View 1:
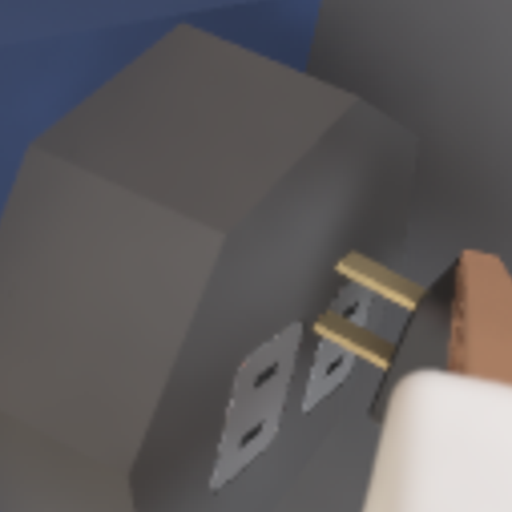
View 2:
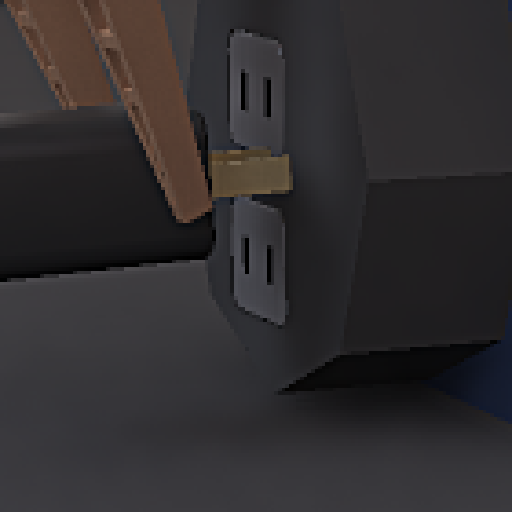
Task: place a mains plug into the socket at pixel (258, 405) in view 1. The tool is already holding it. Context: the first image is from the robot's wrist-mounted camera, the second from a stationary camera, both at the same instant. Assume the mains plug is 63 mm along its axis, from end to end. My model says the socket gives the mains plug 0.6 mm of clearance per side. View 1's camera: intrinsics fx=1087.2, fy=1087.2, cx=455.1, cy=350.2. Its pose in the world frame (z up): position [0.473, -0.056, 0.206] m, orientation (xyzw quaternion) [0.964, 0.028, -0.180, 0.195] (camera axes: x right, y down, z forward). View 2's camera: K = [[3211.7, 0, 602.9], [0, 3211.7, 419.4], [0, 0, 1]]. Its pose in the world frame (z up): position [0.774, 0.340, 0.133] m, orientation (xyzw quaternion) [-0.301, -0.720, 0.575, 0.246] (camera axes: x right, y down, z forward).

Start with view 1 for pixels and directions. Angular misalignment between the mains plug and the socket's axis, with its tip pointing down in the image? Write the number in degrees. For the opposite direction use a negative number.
-3
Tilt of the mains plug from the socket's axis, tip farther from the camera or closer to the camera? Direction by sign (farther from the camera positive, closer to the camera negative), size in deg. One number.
-5
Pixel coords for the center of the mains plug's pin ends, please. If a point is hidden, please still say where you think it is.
[331, 289]
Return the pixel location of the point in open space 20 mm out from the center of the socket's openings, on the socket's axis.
[359, 455]
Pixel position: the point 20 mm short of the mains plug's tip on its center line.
[432, 343]
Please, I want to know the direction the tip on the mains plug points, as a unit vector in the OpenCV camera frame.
[-0.88, -0.47, 0.11]
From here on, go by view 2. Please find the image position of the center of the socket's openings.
[255, 94]
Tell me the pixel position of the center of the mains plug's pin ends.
[280, 168]
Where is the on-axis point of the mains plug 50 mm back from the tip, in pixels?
[15, 195]
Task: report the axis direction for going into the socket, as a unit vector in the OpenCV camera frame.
[0.89, -0.09, 0.45]
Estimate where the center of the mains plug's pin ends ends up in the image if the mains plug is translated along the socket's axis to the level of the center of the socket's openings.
[296, 167]
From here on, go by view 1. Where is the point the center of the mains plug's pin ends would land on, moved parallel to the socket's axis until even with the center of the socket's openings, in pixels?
[316, 282]
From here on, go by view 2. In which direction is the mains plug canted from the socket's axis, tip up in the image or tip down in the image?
up
